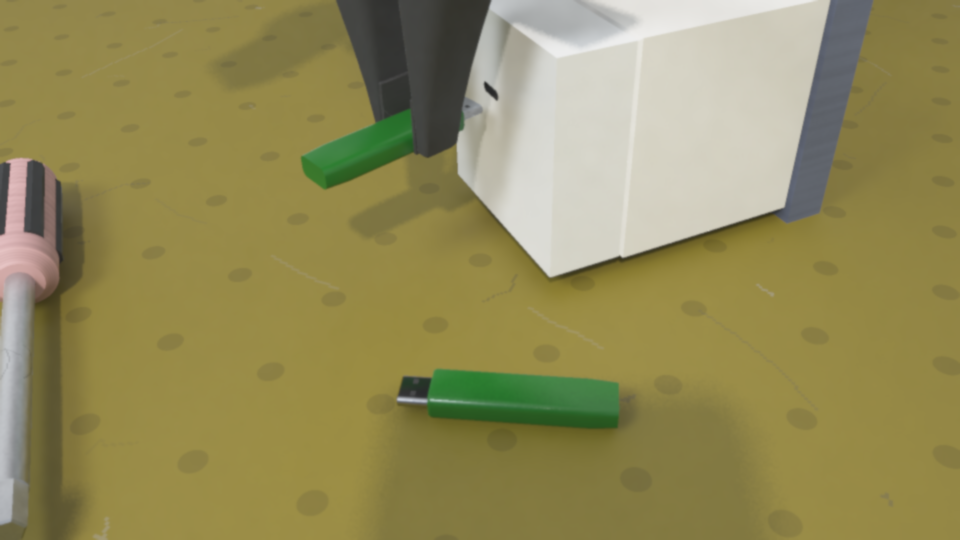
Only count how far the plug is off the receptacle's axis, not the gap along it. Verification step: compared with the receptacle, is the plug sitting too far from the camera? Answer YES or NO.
YES
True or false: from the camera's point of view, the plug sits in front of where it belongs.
False
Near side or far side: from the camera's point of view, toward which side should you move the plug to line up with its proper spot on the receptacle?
Near side
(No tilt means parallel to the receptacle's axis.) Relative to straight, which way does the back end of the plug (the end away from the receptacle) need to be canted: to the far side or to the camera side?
Far side
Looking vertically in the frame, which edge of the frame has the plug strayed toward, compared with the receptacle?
The bottom edge
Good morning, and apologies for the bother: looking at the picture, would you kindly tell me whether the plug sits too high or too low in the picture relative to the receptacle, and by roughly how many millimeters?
Too low, by 2.2 mm
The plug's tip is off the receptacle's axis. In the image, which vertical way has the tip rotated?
Up
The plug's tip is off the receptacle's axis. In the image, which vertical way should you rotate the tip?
Down
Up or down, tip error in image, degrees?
Up 8°
